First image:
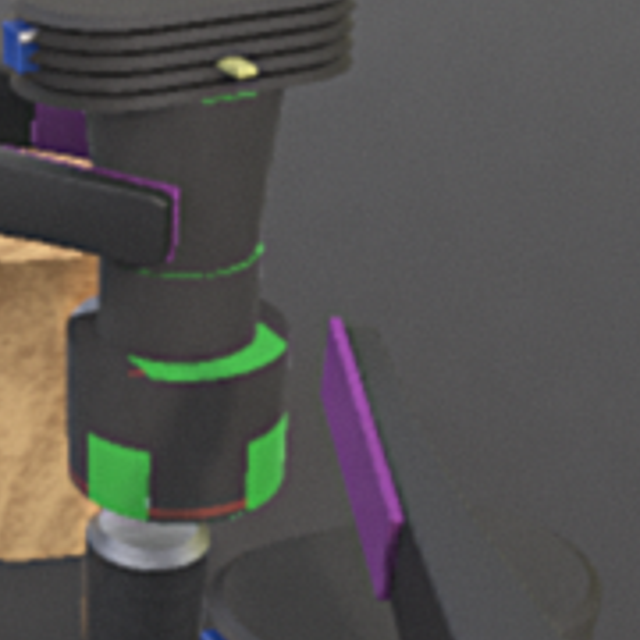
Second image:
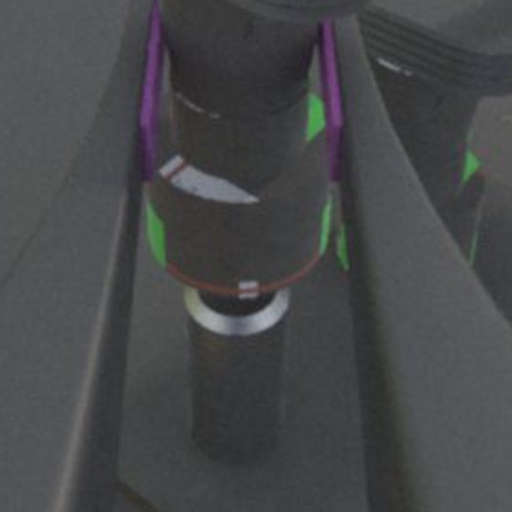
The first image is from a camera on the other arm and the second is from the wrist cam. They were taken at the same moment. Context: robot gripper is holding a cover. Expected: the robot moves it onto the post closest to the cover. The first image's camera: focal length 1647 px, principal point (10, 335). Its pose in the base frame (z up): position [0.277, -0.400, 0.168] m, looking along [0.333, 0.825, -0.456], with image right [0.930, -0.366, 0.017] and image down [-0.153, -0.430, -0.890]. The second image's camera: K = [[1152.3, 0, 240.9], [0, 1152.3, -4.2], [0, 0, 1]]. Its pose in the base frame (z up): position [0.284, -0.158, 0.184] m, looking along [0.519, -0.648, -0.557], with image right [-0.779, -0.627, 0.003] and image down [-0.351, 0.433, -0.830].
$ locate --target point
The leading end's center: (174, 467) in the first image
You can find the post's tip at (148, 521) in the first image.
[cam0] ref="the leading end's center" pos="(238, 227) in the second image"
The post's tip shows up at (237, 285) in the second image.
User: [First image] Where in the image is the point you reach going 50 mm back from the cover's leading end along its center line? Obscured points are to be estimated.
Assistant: (183, 63)
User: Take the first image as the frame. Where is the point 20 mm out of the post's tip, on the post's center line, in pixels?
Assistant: (158, 379)
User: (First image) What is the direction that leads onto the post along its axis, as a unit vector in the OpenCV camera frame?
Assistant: [-0.02, 0.89, 0.46]
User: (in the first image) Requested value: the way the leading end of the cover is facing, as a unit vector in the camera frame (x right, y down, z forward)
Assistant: [0.02, 0.90, 0.44]
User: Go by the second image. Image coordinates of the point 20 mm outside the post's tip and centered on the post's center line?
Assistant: (237, 183)
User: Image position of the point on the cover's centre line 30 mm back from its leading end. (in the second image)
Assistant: (240, 66)
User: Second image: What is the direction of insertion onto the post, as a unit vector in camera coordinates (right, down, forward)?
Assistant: [0.00, 0.83, 0.56]
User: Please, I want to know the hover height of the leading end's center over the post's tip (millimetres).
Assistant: 8.8 mm
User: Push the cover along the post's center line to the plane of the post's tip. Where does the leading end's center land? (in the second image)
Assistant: (237, 270)
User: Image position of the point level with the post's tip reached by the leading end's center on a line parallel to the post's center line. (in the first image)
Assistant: (169, 528)
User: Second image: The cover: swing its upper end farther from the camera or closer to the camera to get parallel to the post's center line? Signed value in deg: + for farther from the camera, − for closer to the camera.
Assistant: +2
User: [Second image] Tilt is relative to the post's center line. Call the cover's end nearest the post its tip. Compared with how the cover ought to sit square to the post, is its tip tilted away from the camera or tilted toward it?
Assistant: Away from the camera
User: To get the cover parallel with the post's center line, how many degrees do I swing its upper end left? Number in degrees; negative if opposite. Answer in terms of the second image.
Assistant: +1
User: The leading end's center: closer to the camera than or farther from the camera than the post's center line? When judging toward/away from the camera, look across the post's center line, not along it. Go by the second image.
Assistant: Farther
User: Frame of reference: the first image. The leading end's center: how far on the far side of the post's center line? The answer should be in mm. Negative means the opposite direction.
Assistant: -1.2
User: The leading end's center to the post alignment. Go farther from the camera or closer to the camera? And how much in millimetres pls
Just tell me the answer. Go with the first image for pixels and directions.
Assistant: Farther, 1.2 mm
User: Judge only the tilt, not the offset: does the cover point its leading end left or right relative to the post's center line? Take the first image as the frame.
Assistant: Right
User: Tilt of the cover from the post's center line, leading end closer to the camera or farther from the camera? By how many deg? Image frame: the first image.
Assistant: 0°
